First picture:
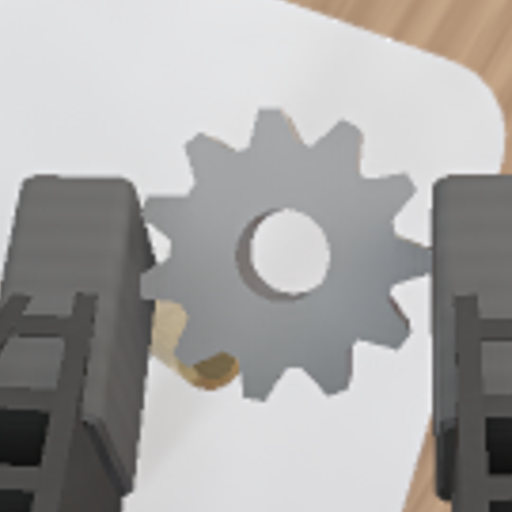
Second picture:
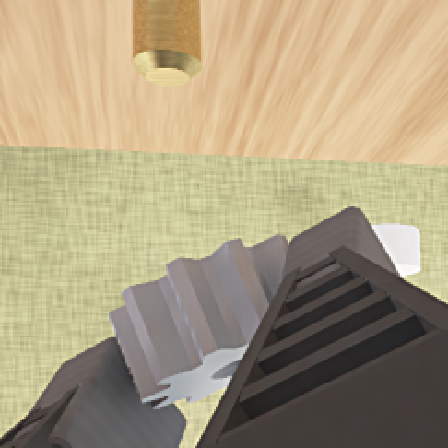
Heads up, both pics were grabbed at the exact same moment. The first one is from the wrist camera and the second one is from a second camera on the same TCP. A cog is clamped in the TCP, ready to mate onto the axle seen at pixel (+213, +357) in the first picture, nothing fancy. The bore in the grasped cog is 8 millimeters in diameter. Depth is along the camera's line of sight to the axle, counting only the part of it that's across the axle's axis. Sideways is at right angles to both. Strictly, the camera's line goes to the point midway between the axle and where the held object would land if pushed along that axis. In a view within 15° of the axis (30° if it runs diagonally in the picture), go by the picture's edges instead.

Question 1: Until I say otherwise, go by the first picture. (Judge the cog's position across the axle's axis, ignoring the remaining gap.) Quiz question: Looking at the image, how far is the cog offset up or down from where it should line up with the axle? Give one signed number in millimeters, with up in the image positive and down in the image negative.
+13.2 mm
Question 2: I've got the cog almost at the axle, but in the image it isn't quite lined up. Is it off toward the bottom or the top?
top
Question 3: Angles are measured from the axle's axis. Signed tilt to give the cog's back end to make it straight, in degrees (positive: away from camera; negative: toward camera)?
+20.6°
